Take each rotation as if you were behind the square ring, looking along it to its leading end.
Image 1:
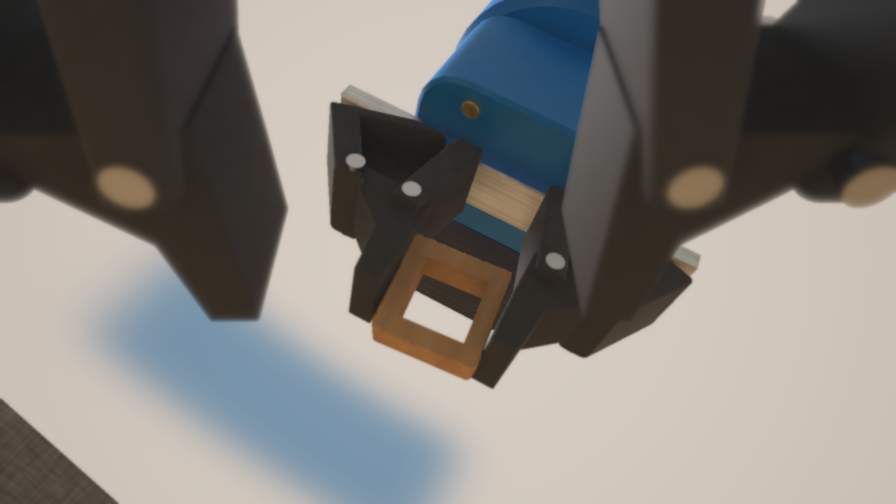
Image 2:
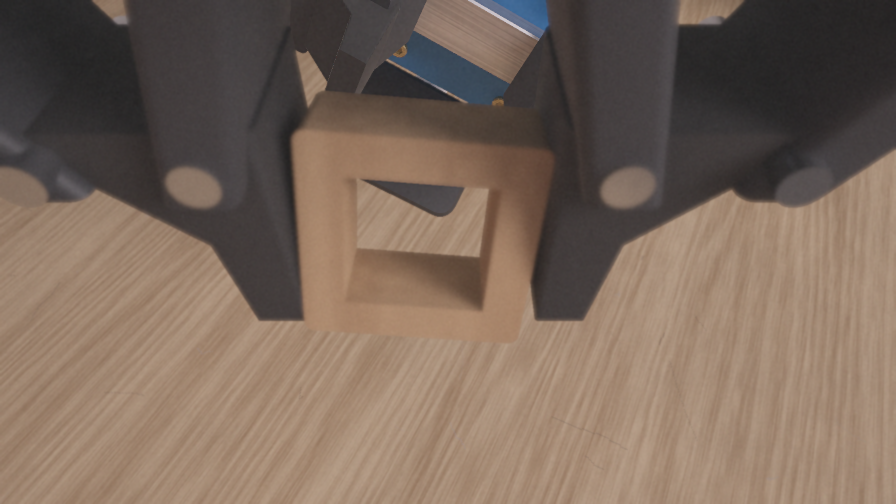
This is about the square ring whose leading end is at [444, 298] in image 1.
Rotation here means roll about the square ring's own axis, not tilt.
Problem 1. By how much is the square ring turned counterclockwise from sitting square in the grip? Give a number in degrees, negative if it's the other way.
-5

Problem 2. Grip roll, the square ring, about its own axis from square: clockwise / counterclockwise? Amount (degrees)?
clockwise, 5°

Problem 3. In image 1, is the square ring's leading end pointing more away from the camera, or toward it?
toward
